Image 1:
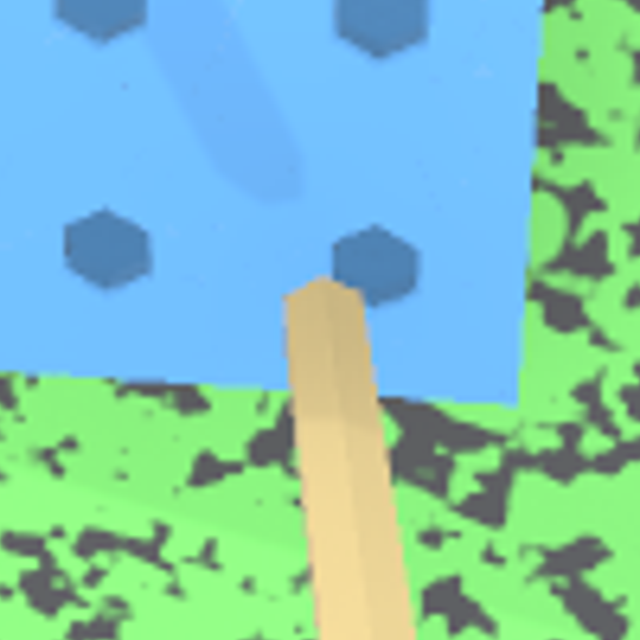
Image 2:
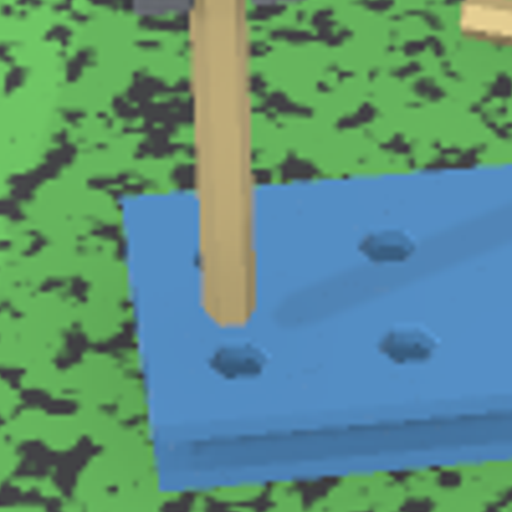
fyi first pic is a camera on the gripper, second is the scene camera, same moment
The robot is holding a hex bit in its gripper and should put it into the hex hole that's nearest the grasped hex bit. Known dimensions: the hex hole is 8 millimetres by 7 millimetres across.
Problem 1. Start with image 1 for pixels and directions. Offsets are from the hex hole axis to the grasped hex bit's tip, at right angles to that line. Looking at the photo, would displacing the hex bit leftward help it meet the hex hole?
No
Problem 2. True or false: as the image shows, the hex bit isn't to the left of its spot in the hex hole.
False
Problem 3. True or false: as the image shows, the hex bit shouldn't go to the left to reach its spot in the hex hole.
True
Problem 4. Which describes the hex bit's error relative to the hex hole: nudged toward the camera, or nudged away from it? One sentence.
It's nudged away from the camera.
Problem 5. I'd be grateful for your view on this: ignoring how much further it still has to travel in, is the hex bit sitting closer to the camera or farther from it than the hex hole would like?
farther
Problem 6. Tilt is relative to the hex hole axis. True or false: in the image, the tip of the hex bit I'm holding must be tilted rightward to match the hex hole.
True
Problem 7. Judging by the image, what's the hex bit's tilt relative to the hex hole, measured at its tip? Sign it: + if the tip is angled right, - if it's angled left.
-9.9°
